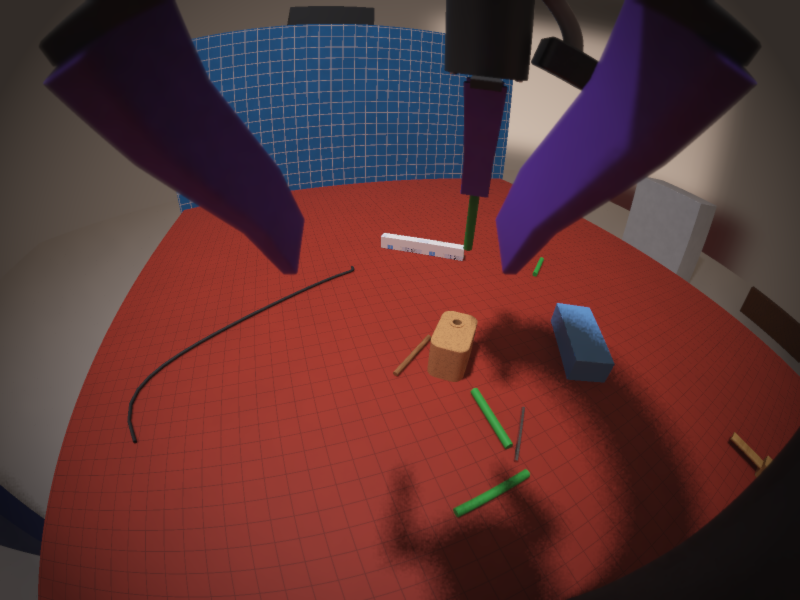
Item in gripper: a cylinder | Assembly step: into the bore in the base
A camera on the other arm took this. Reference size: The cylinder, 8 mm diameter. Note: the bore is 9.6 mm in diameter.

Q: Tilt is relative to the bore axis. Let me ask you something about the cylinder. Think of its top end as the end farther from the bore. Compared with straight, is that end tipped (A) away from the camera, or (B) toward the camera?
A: B
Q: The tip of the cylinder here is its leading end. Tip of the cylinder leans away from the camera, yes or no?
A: Yes
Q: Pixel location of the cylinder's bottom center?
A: (467, 248)
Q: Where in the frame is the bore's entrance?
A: (457, 322)
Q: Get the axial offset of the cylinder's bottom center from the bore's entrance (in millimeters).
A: 82.1 mm
